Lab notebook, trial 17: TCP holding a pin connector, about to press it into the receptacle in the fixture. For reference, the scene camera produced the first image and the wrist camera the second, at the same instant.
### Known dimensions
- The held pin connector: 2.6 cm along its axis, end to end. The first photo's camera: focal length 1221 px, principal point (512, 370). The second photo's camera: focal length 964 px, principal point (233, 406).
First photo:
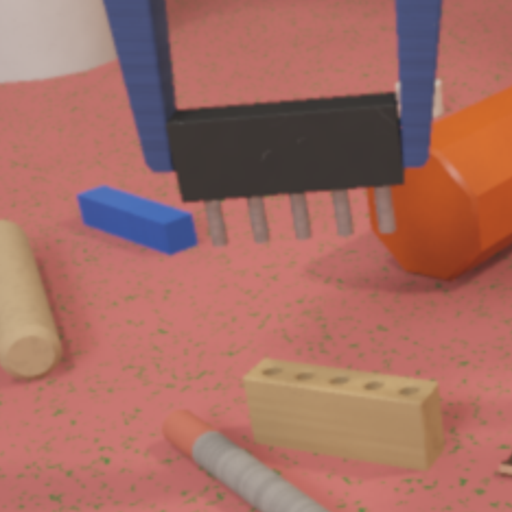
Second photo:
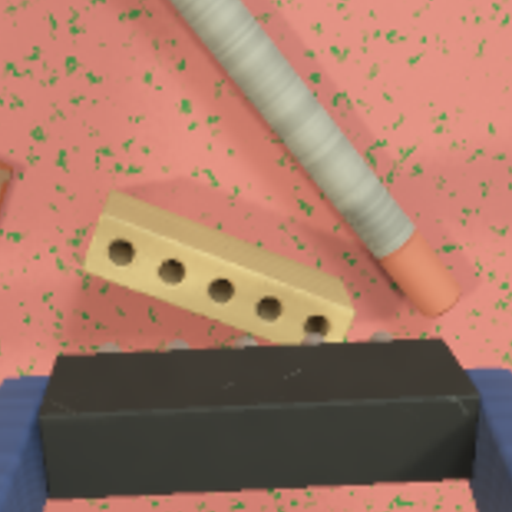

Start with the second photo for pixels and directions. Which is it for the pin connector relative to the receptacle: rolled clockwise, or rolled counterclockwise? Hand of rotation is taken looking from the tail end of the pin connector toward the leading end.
counterclockwise
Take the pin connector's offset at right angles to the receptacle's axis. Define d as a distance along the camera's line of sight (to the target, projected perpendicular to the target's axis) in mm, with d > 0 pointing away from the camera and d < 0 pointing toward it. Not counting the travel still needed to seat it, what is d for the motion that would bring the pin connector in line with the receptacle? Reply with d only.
4.0
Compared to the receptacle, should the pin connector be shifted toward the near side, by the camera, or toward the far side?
Toward the far side, 4.0 mm.
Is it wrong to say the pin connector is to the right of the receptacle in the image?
No
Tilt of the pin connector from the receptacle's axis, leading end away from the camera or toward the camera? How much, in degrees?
0°
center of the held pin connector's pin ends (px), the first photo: (304, 237)
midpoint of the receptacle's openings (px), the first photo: (338, 379)
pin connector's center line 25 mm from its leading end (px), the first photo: (283, 110)
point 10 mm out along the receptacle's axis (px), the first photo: (332, 336)
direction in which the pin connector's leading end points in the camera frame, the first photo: [0.07, 0.87, 0.48]
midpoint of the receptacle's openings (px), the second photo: (221, 292)
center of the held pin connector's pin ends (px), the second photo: (245, 349)
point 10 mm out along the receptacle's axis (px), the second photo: (223, 314)
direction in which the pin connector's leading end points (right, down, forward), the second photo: [-0.05, -0.42, 0.91]
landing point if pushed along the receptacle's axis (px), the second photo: (234, 265)
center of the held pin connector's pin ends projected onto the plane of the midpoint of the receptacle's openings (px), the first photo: (327, 389)
